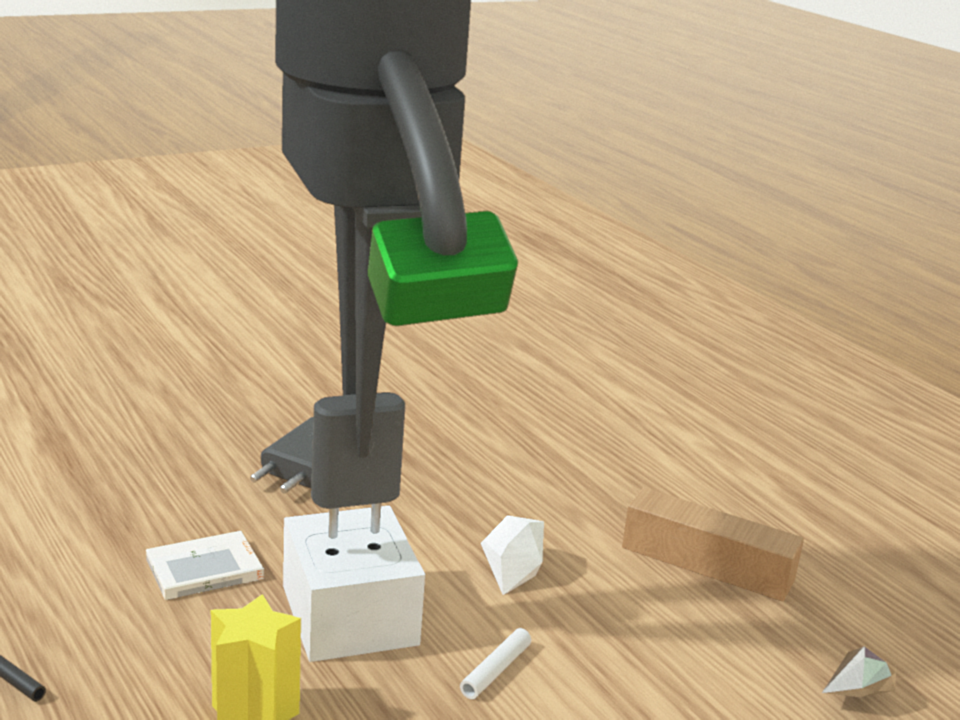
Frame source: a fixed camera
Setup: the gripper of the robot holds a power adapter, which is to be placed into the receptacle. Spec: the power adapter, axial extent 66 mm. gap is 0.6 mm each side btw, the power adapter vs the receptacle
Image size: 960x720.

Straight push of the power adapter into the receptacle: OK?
Yes. It's lined up and straight, so slide it straight in.

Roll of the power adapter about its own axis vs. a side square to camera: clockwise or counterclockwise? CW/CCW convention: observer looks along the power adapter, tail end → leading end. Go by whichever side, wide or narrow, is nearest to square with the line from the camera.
Counterclockwise

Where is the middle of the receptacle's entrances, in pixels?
[353, 549]

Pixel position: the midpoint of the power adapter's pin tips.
[354, 534]

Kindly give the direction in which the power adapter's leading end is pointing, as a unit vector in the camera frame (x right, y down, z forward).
[-0.08, 0.90, 0.42]

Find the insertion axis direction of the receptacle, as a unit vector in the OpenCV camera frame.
[-0.08, 0.90, 0.42]

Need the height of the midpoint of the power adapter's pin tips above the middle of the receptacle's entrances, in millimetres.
7.7 mm

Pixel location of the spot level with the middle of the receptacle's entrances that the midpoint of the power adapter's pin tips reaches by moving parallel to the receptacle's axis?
[353, 549]

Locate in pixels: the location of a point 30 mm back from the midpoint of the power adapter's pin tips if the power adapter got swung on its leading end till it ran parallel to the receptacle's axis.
[356, 475]
